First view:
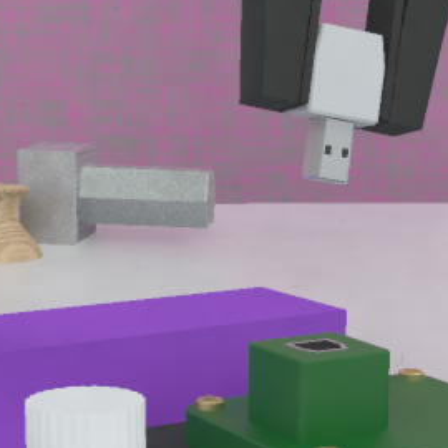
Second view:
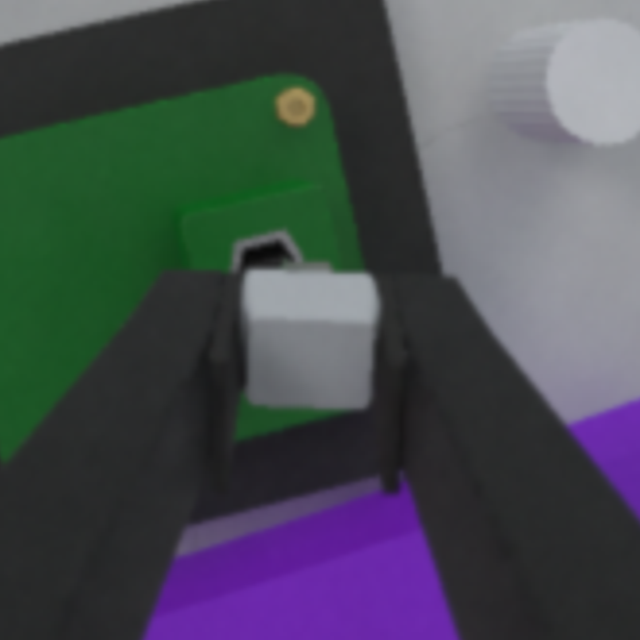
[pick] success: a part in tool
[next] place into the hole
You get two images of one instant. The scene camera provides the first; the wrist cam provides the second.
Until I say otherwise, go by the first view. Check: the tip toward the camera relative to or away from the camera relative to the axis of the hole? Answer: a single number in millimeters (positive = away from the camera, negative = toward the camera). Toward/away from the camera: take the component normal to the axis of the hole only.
-1.1
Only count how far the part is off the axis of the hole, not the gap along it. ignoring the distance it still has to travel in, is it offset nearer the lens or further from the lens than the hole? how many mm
nearer the lens, 1.1 mm
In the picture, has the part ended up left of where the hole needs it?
No
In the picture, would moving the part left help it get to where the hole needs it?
Yes
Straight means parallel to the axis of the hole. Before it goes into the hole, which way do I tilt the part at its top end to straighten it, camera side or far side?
Camera side
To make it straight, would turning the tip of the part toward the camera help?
No
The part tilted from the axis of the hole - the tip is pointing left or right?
left
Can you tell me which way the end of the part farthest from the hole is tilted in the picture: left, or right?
Right
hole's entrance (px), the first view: (319, 345)
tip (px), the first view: (326, 181)
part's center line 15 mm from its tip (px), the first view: (336, 105)
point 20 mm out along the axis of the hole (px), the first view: (320, 248)
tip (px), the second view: (305, 290)
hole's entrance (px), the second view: (267, 268)
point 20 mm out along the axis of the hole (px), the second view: (290, 286)
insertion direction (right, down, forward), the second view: [-0.19, -0.08, 0.98]
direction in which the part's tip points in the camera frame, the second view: [-0.03, -0.21, 0.98]
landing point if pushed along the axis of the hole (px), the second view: (264, 259)
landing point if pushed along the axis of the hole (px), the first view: (323, 347)
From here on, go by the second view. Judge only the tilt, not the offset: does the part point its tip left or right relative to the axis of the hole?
right
